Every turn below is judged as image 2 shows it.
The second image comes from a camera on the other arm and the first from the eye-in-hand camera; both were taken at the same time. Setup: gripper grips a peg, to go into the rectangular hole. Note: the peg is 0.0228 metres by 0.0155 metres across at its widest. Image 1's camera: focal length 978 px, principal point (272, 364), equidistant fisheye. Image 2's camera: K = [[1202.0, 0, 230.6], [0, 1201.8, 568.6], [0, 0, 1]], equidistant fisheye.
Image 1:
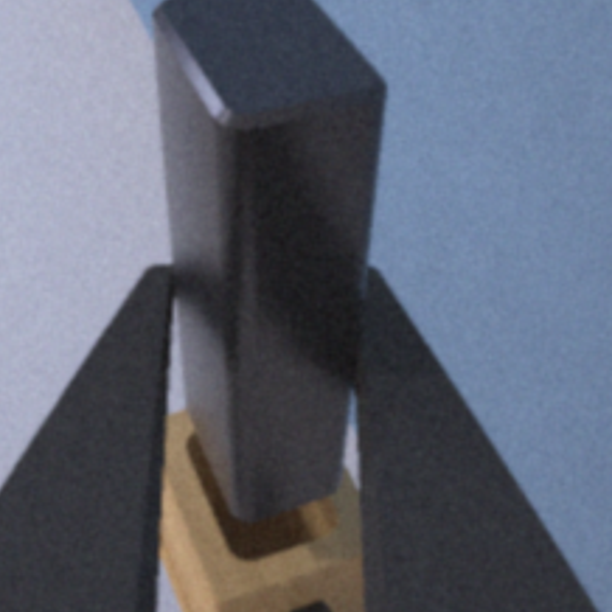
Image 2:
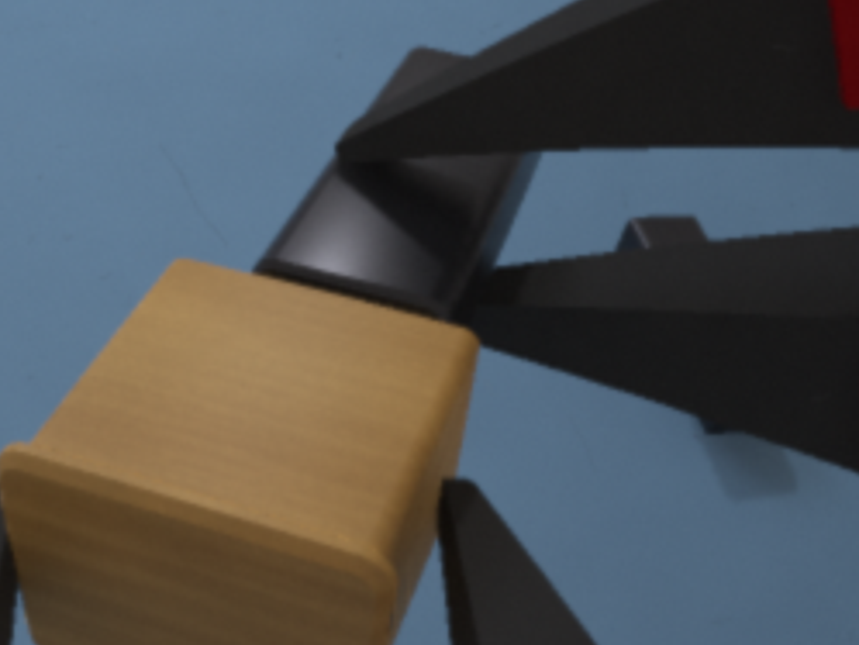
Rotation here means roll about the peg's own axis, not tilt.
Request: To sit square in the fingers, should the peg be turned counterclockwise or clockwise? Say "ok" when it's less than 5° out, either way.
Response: counterclockwise
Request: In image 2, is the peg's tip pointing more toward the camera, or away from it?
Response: toward
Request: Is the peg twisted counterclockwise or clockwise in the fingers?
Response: clockwise
